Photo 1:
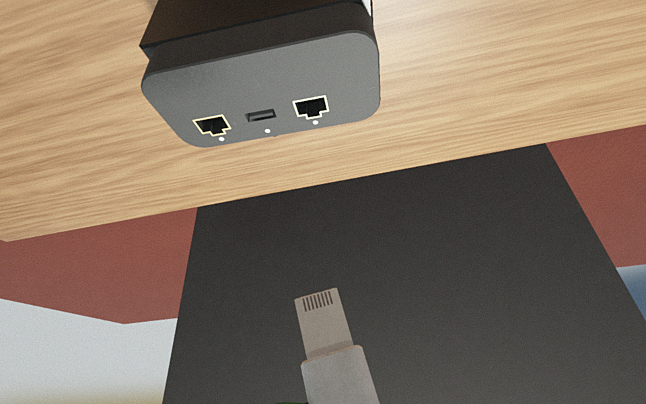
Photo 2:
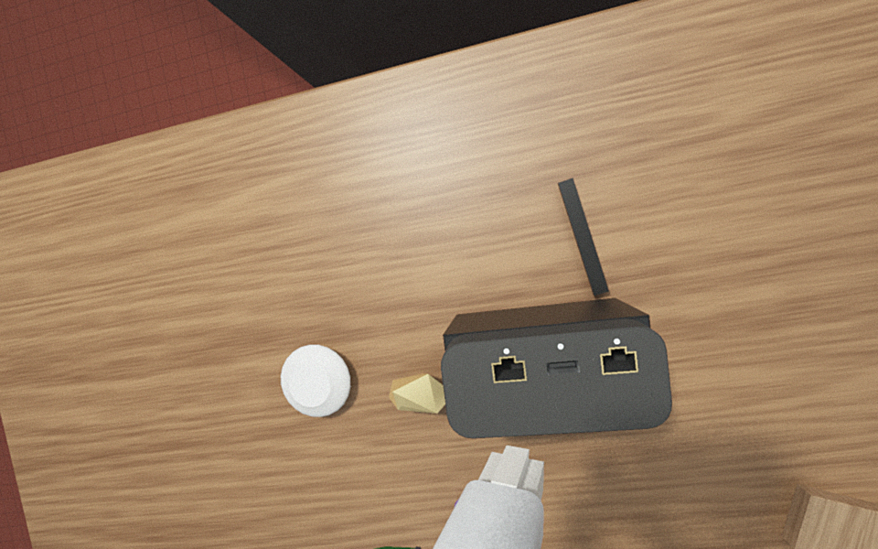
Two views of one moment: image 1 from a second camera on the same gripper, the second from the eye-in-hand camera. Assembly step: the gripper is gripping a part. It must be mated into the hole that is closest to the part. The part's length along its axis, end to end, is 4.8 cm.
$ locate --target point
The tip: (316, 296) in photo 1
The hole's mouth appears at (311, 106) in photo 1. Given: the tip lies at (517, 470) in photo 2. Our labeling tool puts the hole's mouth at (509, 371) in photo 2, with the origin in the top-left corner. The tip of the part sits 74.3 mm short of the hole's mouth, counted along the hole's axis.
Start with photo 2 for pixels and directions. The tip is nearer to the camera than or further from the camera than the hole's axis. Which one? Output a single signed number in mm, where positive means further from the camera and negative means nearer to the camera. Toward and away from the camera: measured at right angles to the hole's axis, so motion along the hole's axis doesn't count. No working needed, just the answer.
-0.3
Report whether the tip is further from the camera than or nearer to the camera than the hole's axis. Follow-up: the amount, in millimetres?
nearer, 0.3 mm
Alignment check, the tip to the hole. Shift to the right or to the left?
left
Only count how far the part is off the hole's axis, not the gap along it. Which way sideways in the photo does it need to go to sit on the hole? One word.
left
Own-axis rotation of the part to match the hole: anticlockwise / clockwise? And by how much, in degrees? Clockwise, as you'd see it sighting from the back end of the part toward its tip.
anticlockwise, 8°
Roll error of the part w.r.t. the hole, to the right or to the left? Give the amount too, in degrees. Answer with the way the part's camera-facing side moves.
right, 8°
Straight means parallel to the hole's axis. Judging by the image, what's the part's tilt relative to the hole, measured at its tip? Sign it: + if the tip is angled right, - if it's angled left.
12°
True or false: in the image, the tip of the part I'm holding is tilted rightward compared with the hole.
True
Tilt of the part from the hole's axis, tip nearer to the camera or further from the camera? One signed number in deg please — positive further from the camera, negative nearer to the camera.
-1
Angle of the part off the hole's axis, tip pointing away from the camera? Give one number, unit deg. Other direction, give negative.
-1
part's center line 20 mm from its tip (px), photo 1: (337, 377)
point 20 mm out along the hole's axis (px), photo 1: (313, 144)
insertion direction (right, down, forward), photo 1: [-0.05, -0.85, 0.52]
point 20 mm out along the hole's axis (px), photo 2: (509, 389)
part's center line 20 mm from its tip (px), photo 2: (497, 528)
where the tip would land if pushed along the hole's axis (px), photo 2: (511, 371)
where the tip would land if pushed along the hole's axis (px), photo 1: (308, 107)
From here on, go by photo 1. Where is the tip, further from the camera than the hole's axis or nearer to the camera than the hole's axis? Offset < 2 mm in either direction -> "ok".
ok
